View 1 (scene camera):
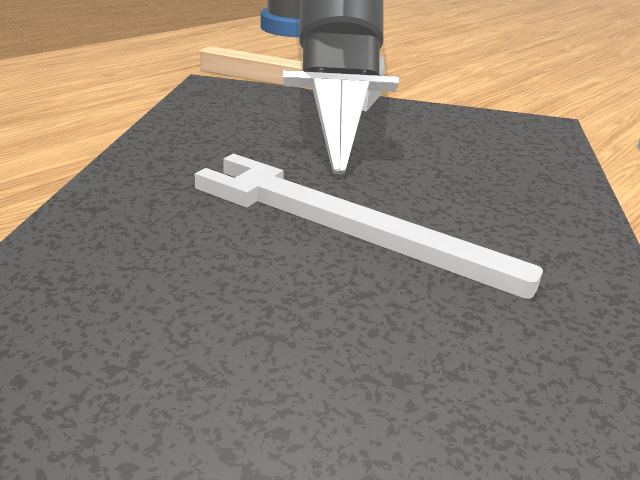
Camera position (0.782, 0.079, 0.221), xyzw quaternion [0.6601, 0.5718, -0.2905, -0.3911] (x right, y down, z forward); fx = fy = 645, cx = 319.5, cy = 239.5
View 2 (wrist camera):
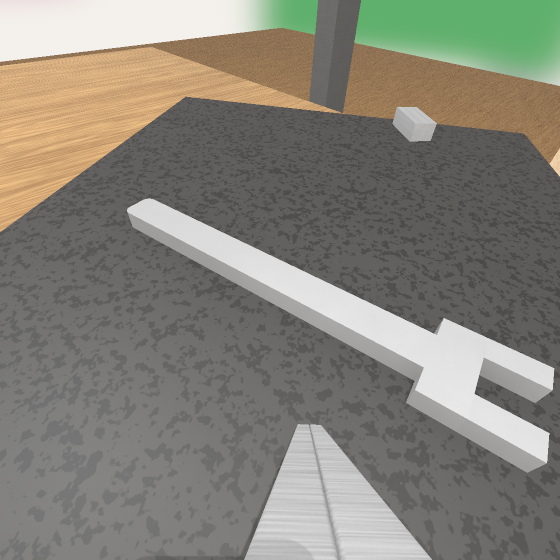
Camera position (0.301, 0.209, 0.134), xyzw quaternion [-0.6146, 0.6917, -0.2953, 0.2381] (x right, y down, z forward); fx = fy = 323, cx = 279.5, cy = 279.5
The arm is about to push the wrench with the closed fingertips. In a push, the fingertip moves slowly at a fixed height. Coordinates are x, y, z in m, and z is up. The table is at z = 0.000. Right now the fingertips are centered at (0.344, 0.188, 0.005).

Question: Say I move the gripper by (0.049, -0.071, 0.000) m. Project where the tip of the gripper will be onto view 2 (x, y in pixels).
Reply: (426, 317)

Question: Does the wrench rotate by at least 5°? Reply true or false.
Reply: true

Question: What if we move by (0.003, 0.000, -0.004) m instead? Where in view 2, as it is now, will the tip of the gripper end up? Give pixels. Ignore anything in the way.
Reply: (306, 430)

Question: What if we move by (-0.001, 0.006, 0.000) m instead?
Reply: (294, 439)
